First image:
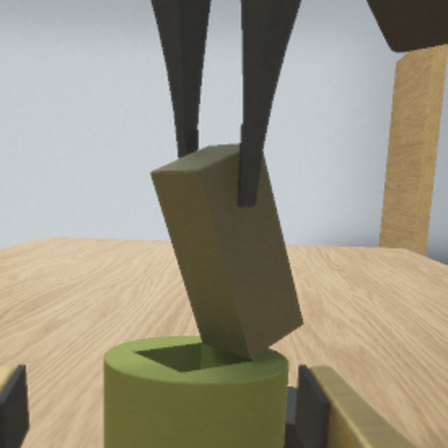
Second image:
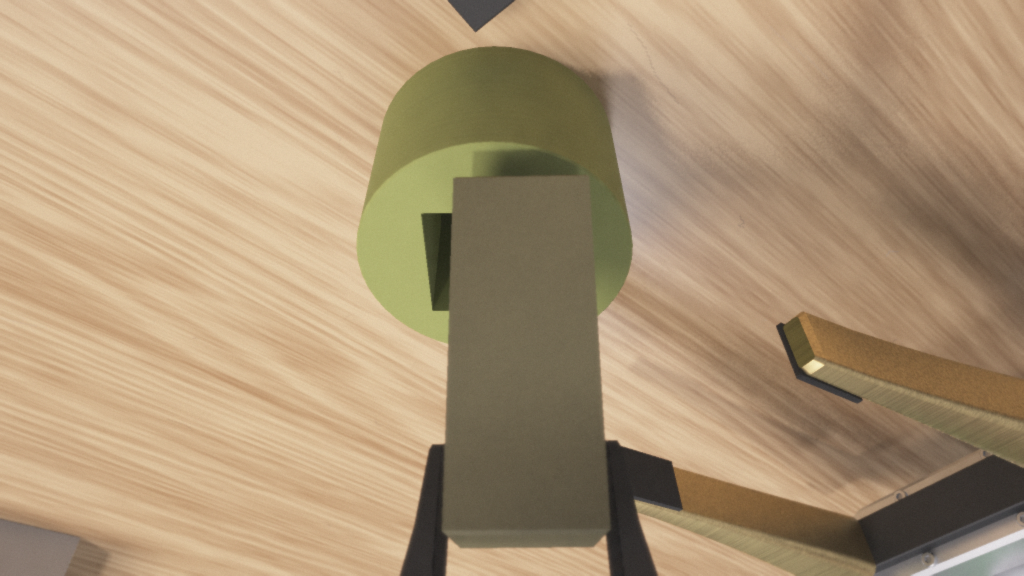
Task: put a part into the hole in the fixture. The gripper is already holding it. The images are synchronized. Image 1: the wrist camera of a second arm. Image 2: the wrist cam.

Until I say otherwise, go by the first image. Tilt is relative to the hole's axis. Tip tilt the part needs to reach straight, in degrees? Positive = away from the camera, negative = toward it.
-14°

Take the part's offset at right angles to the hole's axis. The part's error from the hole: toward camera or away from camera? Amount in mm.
Away from camera, 8.0 mm.

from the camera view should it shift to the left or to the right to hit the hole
to the left

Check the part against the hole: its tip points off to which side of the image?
Right

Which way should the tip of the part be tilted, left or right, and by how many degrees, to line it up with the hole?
Left, 17 degrees
